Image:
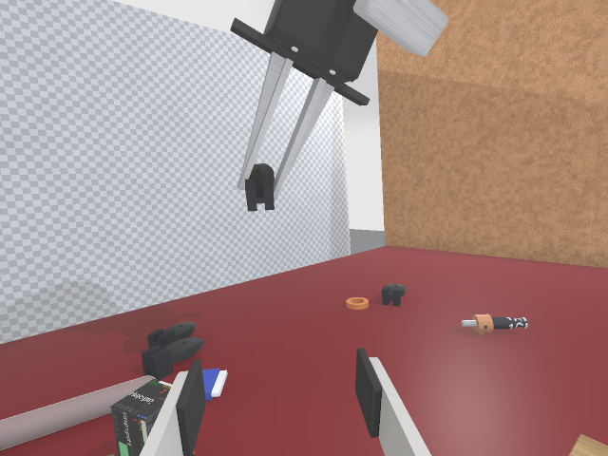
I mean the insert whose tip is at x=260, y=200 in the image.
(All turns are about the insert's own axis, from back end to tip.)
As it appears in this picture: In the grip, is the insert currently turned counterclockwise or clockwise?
counterclockwise
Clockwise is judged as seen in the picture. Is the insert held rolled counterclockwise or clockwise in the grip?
counterclockwise
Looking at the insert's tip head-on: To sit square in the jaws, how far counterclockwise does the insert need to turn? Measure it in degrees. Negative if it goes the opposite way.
-28
